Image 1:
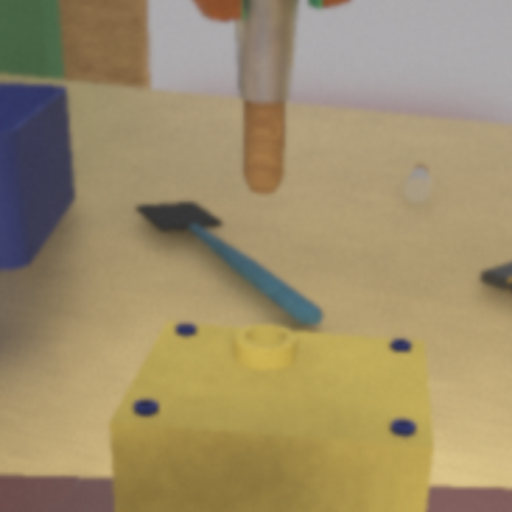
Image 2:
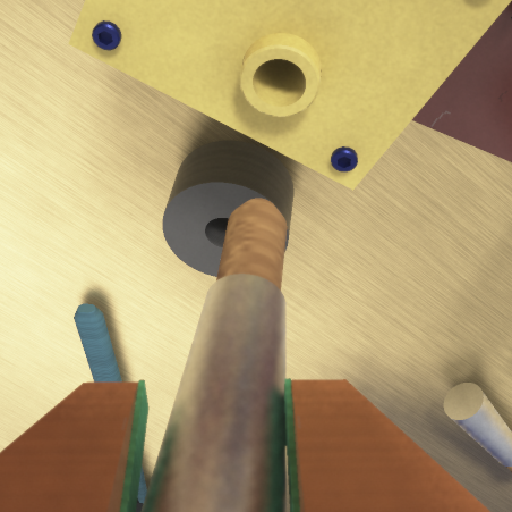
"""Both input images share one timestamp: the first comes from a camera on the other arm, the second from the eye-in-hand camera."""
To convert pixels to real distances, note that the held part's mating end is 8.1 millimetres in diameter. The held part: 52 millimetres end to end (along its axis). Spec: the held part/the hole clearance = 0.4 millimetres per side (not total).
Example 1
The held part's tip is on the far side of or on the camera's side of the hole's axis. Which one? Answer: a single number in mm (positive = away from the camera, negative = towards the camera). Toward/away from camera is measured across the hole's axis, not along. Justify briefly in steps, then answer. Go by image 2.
Image 2: tip at [259, 212], hole at [279, 83]
Image 1: tip at [263, 190], hole at [265, 335]
Let g be the gap along the axis, d the offset away from image 2's camera, and s the offset to the right in image 2
s ≈ 0.4 mm
In image 2 it looks 17.8 mm out along the axis: 0.5 g + 0.87 d = 17.8
In image 1 it looks 28.5 mm out along the axis: 0.92 g + 0.37 d - 0.1 s = 28.5
Solving: g = 29.6 mm, d = 3.4 mm
=> 3.4
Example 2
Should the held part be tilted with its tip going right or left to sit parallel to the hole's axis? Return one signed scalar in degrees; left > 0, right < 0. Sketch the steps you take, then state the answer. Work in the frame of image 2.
Tip at [259, 212]
30 mm back along its center line: [233, 387]
If it were straight, that would be at [228, 390]
The difference has a component of 4.1 px right
At about 9.35 px/mm, that's 4.1 / 9.35 = 0.4 mm
Its back end leans asin(0.4 / 30) = 1° that way, so its tip points left
=> -1
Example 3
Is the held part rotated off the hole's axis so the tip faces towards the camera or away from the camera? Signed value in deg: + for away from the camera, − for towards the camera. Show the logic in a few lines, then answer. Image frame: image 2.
If it were straight, the held part would be seen about 40° from end-on
It's seen about 39° from end-on
Its back end leans 40 - 39 = 1° towards the camera, so its tip points away from the camera
=> 1
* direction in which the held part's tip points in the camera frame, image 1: [-0.04, 0.86, 0.51]
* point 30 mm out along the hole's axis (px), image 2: [259, 194]
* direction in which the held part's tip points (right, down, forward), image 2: [0.12, -0.63, 0.77]
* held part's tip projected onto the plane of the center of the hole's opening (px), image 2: [278, 101]
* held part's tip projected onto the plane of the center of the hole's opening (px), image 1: [259, 329]
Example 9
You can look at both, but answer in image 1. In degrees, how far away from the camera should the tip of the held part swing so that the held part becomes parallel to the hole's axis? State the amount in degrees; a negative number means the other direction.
-1
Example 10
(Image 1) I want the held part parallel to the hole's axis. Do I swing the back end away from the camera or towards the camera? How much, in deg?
away, 1°
